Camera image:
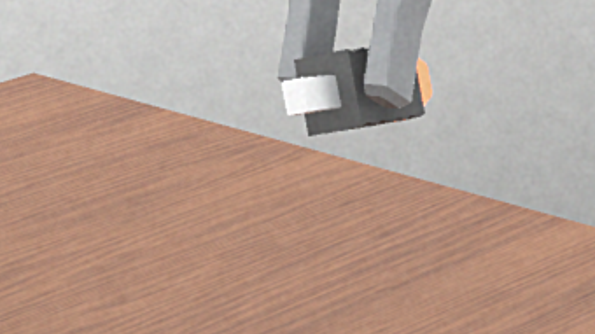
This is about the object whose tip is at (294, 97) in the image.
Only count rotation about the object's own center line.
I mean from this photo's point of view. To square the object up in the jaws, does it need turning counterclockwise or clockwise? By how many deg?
15° clockwise
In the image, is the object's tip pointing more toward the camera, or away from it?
toward
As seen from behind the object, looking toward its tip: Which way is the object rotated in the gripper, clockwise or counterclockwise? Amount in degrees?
15° clockwise
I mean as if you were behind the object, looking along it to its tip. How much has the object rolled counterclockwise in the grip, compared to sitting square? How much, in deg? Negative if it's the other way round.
-15
